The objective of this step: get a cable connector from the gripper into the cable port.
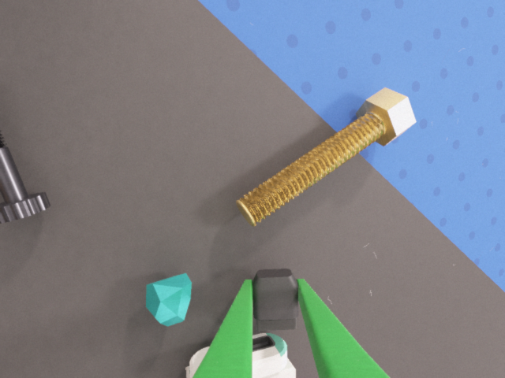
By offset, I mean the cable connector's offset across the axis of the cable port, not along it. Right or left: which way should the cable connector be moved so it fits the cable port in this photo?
left

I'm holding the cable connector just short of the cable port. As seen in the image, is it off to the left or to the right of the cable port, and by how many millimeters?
To the right, 12.3 mm

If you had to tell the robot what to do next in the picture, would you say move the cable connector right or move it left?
I'd say move it left.

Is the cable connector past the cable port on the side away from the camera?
Yes

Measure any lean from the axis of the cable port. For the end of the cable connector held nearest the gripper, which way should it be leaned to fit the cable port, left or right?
right

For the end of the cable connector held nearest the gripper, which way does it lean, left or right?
left

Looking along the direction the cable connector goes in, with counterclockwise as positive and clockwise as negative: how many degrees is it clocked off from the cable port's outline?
-21°
